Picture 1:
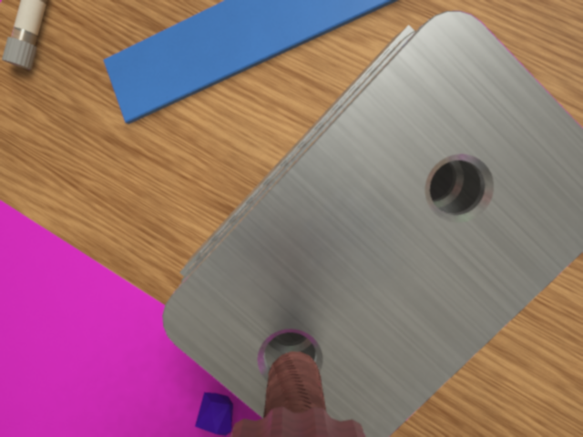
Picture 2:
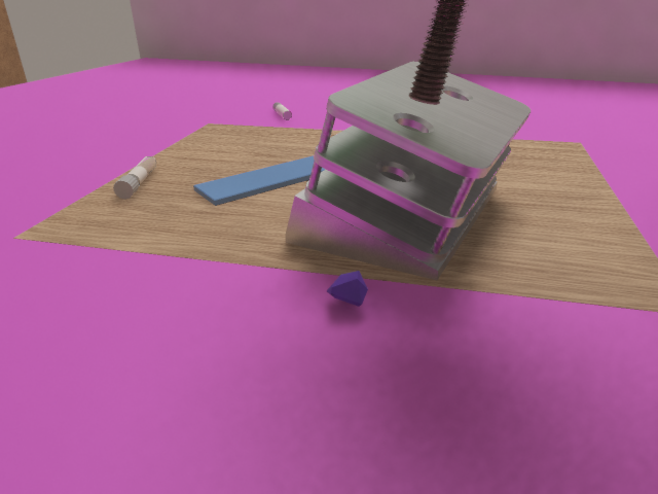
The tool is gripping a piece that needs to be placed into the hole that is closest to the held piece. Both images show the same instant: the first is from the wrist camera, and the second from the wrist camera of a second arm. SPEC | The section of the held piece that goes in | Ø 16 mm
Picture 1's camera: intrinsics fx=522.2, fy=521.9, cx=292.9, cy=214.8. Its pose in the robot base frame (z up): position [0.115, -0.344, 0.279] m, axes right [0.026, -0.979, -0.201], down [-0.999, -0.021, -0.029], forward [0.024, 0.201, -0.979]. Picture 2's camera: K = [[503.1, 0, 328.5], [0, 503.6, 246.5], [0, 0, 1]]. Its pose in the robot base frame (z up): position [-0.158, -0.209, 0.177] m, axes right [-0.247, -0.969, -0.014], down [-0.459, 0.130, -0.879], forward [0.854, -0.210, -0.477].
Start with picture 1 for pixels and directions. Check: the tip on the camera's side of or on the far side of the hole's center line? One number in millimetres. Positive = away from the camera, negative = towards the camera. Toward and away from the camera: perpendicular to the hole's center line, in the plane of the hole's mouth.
-0.1
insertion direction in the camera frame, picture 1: [-0.01, -0.17, 0.98]
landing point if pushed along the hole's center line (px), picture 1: (293, 359)
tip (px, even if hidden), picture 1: (294, 376)
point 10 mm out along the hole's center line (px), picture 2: (420, 103)
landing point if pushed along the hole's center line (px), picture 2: (415, 122)
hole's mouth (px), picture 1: (290, 359)
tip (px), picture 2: (423, 100)

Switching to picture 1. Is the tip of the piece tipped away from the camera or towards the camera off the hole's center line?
away

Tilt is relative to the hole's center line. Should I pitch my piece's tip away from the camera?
No.

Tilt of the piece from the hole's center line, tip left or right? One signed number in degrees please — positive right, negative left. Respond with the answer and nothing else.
0
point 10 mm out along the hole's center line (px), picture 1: (290, 374)
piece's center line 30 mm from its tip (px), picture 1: (295, 417)
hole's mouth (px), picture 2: (413, 122)
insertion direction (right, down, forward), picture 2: [-0.24, 0.78, 0.58]
